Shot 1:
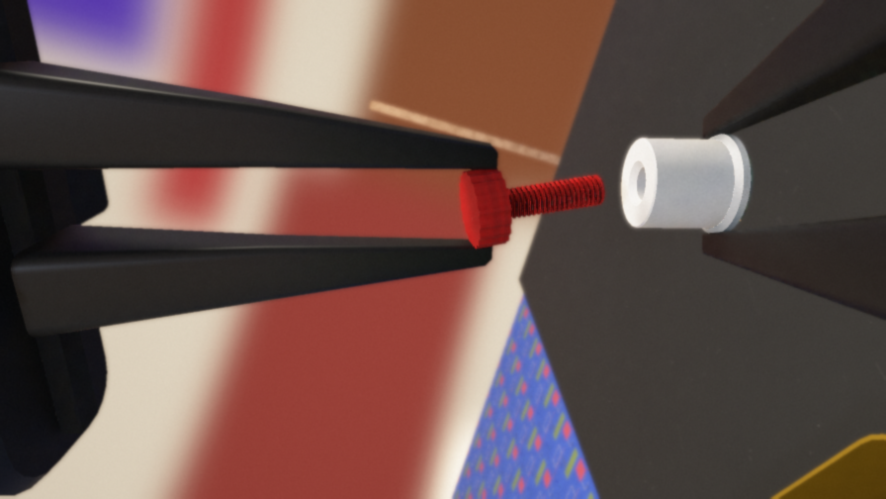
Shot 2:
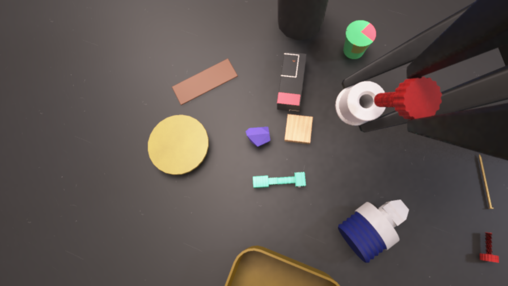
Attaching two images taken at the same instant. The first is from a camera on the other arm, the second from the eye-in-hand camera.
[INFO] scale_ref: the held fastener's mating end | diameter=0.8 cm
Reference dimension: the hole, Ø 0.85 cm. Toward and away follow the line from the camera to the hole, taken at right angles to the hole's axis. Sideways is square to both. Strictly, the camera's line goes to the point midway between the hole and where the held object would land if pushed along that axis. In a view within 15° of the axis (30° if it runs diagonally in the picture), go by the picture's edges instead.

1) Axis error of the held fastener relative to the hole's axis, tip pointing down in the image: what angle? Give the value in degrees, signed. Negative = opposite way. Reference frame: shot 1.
-9
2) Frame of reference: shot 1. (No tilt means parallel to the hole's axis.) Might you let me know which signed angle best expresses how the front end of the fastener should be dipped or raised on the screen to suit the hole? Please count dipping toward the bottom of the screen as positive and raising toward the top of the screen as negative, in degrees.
+9°
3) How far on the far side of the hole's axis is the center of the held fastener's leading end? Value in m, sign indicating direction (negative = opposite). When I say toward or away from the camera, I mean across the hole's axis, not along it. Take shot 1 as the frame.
-0.0029
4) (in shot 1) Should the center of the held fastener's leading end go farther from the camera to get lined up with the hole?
Yes
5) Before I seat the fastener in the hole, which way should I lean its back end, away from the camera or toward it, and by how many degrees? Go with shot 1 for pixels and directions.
Away from the camera, by 9 degrees.
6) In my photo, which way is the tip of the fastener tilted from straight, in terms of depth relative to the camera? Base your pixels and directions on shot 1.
Away from the camera
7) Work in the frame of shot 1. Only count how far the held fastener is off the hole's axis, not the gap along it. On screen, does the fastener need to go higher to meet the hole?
Yes
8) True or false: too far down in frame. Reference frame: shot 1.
True
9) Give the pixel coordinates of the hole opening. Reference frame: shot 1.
(636, 183)
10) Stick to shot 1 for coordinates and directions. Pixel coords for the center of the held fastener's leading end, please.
(598, 189)
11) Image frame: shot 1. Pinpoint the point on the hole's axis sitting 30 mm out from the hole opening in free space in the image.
(522, 181)
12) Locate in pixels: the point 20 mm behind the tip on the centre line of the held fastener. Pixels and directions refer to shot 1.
(523, 201)
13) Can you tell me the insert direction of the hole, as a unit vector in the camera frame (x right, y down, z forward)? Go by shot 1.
[1.00, 0.01, 0.05]
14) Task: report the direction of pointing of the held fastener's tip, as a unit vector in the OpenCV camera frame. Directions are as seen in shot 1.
[0.97, -0.17, 0.17]
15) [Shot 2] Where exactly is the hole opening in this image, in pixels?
(367, 100)
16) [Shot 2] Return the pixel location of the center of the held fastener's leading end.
(380, 100)
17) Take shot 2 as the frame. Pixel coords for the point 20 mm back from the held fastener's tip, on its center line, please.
(402, 99)
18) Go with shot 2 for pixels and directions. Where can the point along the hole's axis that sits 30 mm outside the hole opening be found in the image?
(388, 92)
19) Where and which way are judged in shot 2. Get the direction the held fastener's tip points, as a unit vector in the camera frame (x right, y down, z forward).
[-0.18, -0.12, 0.98]
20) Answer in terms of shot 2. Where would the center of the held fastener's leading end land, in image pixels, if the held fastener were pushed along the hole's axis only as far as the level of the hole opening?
(372, 102)
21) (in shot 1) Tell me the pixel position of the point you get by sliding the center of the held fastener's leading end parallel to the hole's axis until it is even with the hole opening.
(640, 190)
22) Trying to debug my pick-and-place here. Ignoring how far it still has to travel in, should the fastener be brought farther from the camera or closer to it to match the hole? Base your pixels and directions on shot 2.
Closer
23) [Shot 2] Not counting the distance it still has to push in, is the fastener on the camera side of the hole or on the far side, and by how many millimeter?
On the far side, 2.7 mm.
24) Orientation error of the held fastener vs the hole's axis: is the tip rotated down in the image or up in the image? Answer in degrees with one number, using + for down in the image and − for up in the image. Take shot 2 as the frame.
-10
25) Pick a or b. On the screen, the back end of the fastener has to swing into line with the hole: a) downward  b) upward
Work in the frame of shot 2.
b
